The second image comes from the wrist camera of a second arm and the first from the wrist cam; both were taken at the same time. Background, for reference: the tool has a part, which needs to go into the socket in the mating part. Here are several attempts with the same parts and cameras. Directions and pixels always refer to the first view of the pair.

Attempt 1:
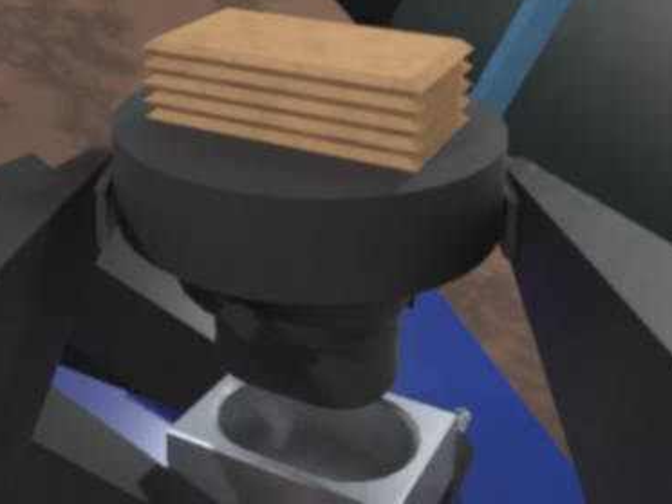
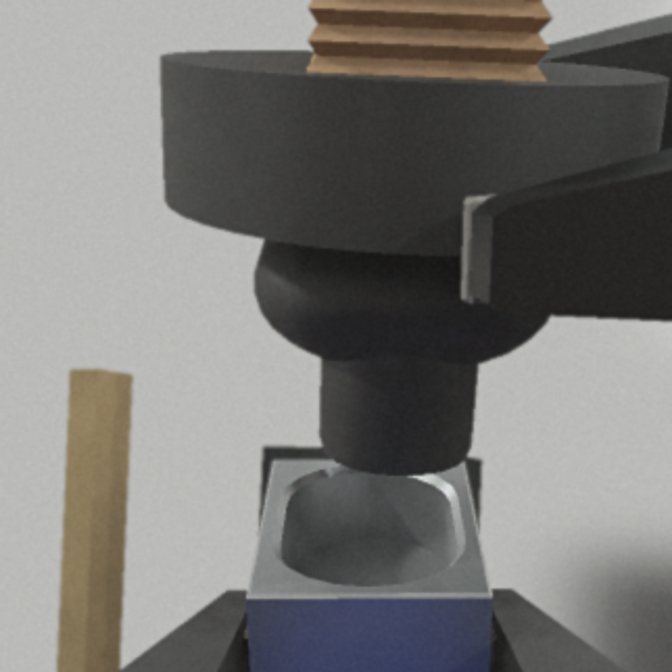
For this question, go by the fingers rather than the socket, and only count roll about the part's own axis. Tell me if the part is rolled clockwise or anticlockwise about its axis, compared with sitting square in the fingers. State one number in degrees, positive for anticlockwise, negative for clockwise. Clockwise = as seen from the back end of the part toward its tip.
-26

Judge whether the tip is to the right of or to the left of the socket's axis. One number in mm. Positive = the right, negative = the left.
-1.7

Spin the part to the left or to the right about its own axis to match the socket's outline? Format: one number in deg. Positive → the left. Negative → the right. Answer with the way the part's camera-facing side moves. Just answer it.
1
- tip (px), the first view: (305, 364)
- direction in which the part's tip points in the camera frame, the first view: [-0.01, 0.95, 0.31]
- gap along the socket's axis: 12.2 mm

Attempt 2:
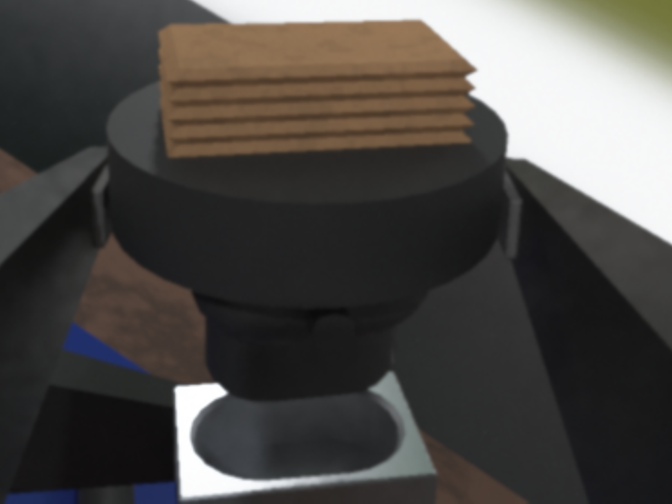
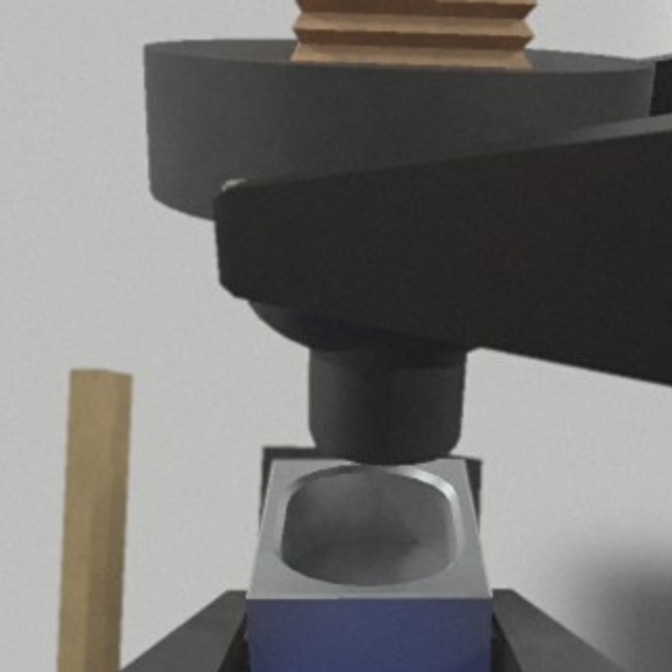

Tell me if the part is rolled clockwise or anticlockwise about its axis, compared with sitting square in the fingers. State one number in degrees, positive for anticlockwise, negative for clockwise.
12

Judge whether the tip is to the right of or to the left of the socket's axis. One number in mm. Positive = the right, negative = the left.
0.1

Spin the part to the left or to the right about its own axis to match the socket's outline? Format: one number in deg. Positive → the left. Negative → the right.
2
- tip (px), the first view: (300, 363)
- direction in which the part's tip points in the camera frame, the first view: [-0.03, 0.95, 0.32]
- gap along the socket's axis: 13.4 mm

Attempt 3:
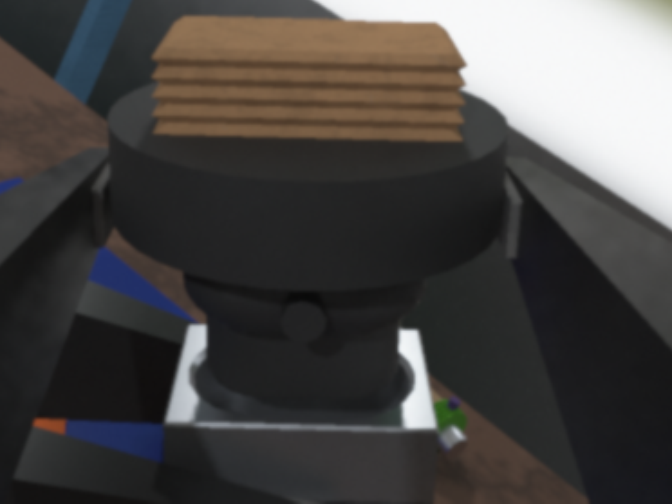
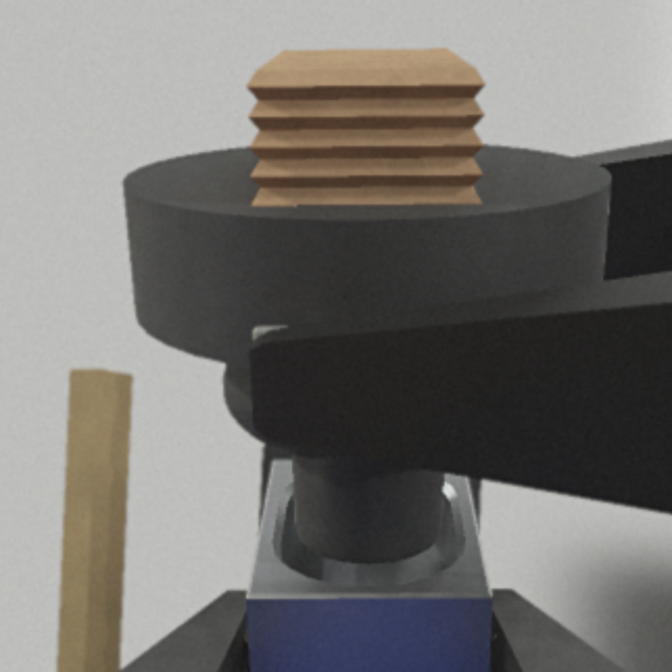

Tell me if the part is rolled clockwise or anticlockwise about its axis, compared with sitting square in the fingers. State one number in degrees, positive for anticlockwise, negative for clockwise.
0

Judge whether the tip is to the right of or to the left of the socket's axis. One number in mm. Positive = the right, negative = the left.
0.0

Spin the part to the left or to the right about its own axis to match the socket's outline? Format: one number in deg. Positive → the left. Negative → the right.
0
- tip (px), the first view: (302, 366)
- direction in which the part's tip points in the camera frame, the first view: [-0.02, 0.96, 0.26]
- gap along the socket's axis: 1.0 mm

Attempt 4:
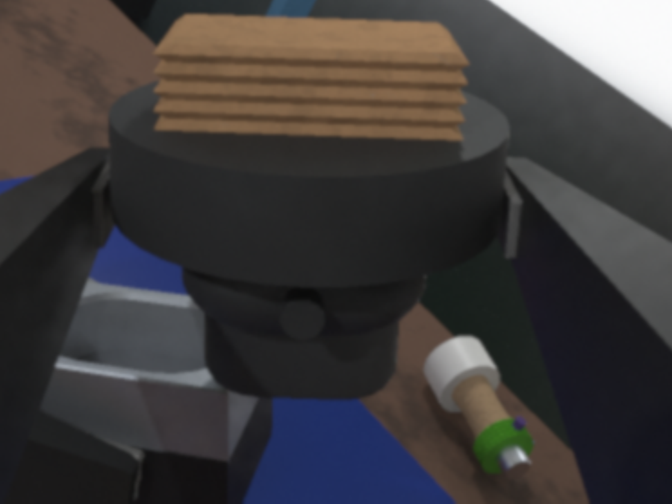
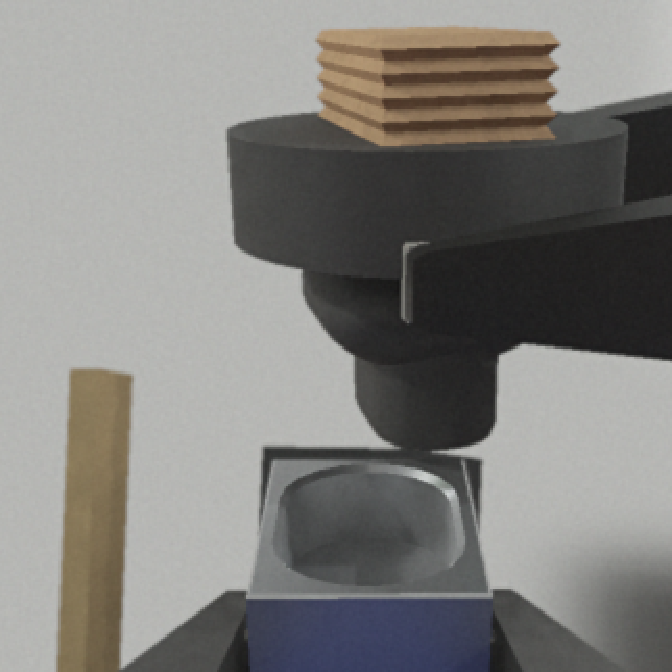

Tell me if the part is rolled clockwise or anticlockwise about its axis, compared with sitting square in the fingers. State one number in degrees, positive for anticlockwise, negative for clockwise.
0

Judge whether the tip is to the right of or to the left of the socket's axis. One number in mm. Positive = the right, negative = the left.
26.0

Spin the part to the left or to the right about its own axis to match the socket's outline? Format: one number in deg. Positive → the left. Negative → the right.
13
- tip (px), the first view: (300, 367)
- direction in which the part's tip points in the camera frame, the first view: [-0.03, 0.97, 0.25]
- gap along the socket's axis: 2.7 mm
